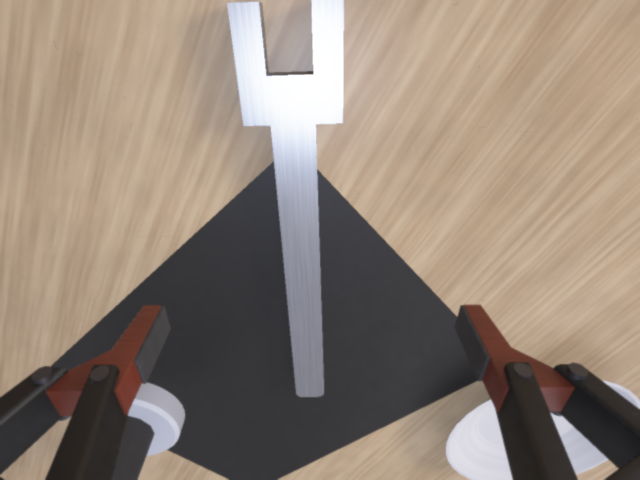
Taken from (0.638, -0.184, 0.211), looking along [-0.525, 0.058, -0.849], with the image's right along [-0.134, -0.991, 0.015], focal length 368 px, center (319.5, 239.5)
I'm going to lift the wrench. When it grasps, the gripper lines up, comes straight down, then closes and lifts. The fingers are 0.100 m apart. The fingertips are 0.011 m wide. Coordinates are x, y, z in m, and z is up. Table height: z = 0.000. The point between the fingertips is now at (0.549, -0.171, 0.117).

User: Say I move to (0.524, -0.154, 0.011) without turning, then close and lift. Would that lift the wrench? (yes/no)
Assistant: yes

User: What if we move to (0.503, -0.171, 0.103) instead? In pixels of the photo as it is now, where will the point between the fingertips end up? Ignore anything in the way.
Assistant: (328, 370)

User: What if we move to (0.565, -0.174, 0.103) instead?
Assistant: (314, 256)

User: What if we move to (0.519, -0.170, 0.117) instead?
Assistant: (323, 374)

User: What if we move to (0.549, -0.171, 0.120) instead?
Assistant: (312, 322)
